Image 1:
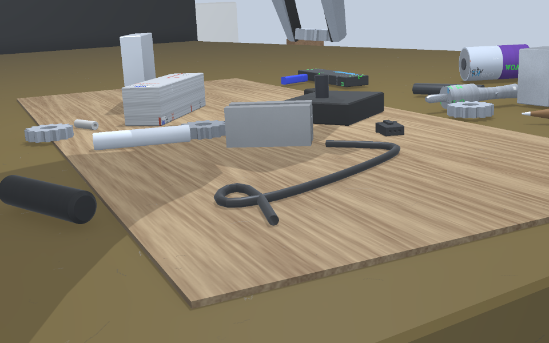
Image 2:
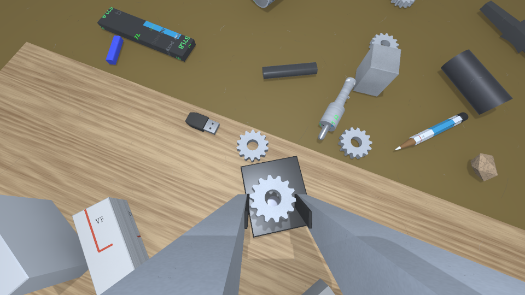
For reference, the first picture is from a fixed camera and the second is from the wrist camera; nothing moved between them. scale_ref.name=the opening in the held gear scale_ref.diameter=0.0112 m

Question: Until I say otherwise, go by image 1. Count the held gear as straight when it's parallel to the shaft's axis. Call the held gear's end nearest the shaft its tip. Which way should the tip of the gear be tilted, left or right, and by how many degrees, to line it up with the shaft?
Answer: Right, 5.3 degrees
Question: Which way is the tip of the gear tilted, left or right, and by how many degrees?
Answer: Left, 5.3 degrees
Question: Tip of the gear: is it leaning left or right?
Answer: Left.
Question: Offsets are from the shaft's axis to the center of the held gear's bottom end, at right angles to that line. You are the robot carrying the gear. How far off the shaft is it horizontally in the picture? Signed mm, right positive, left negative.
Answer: -2.5 mm
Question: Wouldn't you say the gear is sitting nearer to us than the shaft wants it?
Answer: No
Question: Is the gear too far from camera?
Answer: Yes
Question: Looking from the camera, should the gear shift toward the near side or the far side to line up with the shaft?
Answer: Near side
